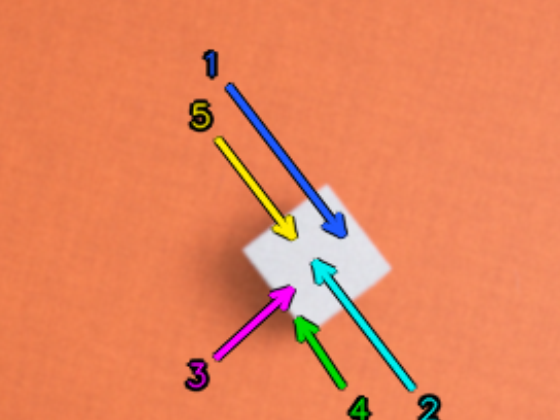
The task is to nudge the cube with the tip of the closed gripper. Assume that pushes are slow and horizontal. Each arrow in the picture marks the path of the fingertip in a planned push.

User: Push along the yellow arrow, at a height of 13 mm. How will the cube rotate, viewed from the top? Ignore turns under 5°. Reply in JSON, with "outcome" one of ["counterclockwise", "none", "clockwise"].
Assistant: {"outcome": "none"}

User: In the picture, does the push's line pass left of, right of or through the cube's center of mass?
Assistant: Through it

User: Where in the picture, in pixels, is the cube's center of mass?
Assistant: [317, 264]

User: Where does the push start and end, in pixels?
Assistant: From [218, 140] to [292, 236]
